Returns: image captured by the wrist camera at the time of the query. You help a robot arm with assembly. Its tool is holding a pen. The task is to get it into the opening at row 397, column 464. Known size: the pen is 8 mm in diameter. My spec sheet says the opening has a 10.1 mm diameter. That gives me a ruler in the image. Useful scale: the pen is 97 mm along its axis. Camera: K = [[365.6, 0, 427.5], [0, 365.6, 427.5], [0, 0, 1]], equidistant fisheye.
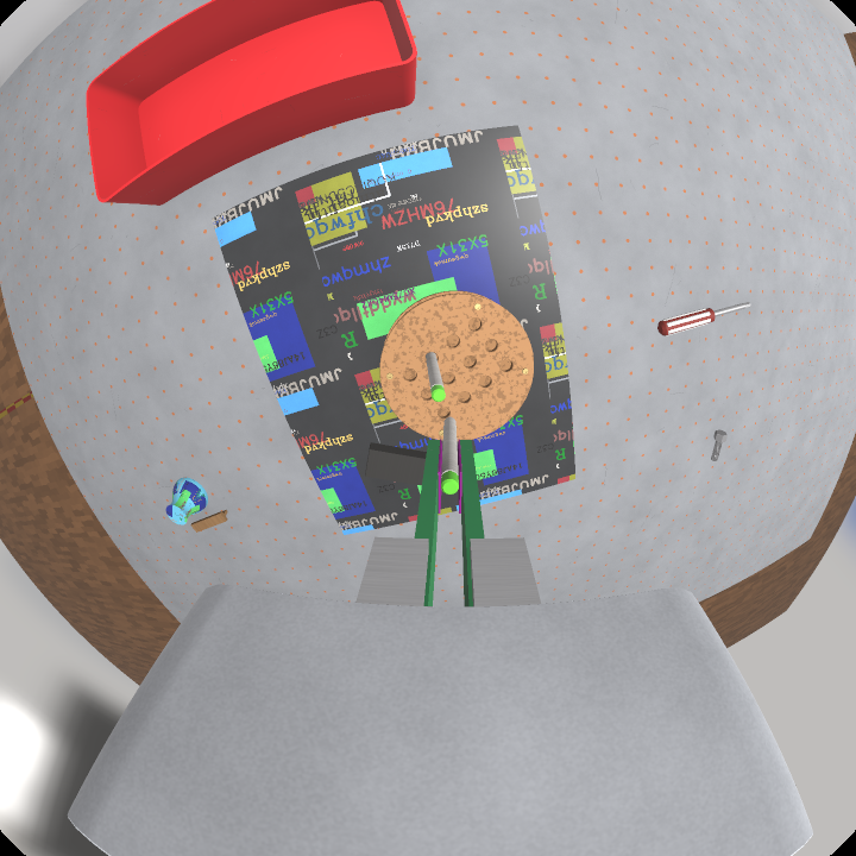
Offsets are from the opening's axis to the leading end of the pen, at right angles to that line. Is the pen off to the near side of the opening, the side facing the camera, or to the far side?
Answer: near

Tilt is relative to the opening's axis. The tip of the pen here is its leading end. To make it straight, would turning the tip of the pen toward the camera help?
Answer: Yes

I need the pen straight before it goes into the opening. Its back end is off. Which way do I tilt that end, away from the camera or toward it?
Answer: Away from the camera.

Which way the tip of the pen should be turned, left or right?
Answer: It should be turned to the left.

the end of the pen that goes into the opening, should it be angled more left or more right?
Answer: left

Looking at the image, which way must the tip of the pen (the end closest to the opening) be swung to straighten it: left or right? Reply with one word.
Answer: left

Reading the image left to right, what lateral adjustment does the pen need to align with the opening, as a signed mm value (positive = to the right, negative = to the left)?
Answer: +14 mm

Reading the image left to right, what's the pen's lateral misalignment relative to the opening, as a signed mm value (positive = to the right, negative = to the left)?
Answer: -14 mm
